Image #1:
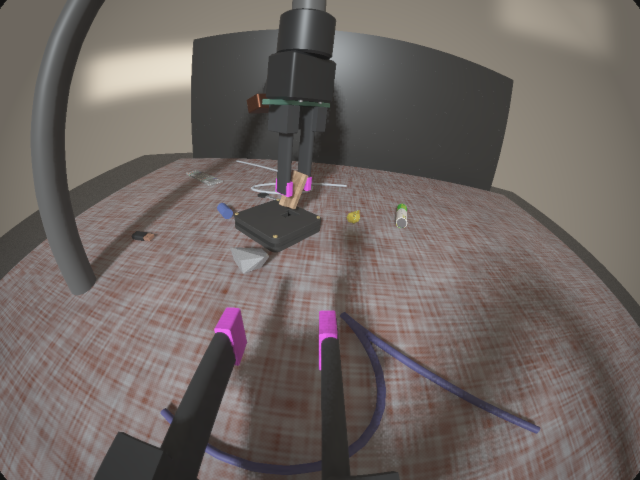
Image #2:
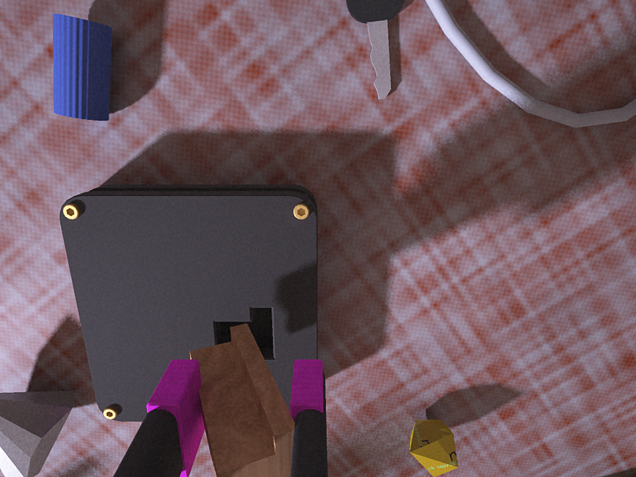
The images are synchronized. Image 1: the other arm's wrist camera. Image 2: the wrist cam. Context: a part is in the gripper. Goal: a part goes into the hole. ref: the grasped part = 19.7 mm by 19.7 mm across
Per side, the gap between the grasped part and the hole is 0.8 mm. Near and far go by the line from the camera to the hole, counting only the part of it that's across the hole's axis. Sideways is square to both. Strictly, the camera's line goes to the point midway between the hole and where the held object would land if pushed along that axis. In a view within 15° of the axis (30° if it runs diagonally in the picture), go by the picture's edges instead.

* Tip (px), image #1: [285, 205]
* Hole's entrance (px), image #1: [288, 213]
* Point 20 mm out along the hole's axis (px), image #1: [289, 200]
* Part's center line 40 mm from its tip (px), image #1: [296, 178]
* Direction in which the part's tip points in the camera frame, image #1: [-0.38, 0.90, 0.23]
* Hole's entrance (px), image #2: [244, 333]
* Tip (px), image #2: [220, 353]
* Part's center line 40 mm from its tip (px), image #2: [250, 443]
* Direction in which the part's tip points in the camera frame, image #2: [-0.40, -0.35, 0.85]
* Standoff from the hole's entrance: 13.7 mm
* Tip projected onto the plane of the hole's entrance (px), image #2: [228, 332]
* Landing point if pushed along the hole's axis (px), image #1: [285, 214]
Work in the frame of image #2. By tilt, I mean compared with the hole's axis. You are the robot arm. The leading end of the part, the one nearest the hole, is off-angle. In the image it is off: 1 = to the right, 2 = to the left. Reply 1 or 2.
2
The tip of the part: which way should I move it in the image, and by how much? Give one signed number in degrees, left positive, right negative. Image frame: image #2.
-23.3°
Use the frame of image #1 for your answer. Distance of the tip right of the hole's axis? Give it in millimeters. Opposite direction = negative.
-4.5
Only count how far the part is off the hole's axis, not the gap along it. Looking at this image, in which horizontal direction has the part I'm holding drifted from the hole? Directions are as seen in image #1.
To the left.
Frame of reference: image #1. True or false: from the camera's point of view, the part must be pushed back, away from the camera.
True
